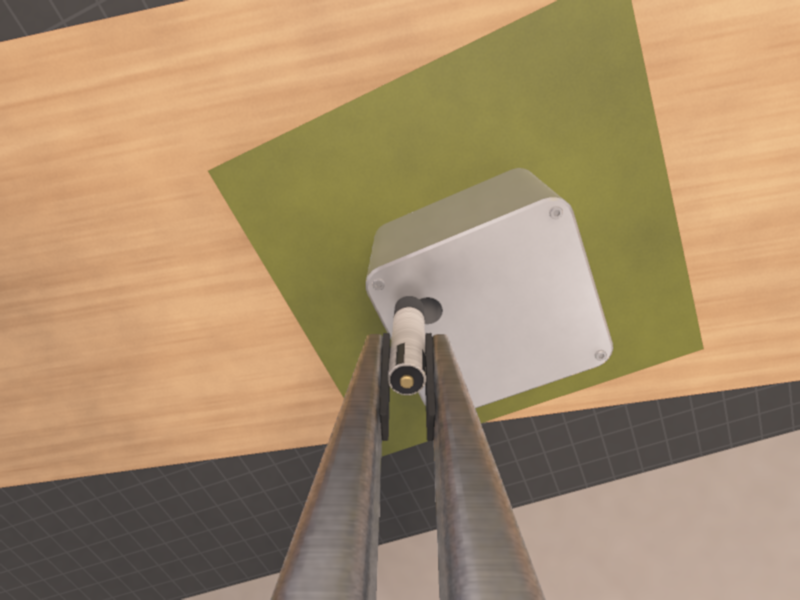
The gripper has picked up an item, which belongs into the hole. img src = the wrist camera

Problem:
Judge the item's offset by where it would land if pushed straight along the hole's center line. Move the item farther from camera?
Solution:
Yes
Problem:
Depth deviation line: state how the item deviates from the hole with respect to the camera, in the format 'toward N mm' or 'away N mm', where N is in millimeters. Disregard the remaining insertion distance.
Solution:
toward 2.2 mm
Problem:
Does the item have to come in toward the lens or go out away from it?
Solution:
out
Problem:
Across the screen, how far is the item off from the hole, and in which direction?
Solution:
6.5 mm to the left
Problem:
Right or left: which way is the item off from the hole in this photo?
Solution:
It's off to the left.
